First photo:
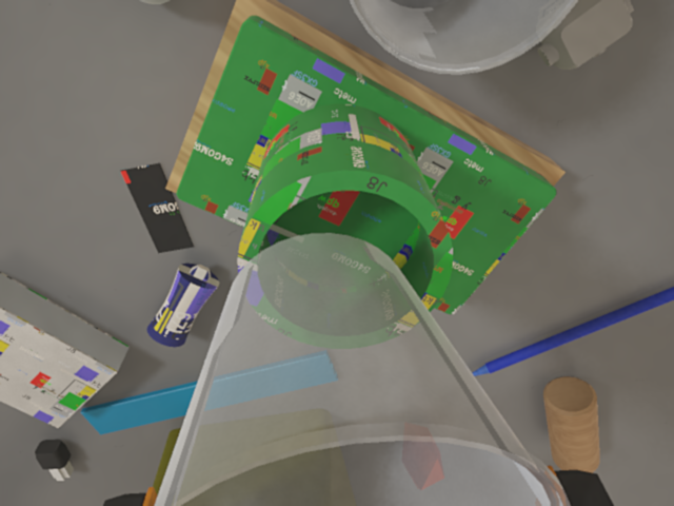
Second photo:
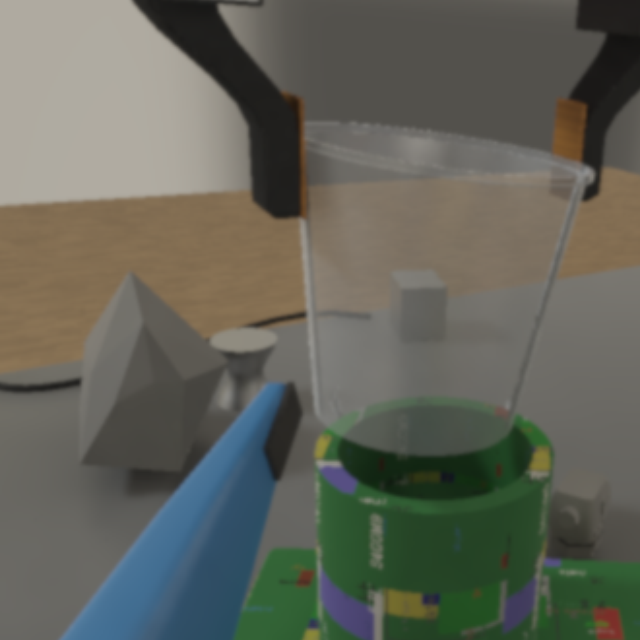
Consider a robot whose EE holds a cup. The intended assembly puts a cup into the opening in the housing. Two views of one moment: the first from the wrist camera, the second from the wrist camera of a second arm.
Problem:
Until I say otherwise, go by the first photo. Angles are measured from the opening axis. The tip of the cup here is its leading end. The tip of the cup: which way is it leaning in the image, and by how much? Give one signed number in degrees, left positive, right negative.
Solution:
5°

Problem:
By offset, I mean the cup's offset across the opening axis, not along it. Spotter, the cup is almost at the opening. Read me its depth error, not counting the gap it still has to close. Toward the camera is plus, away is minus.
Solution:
-3.5 mm

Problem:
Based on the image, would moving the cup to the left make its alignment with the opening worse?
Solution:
Yes

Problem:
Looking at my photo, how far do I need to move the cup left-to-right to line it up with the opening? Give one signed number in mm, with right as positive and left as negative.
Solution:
+8.4 mm

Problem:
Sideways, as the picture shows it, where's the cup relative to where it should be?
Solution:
Too far left
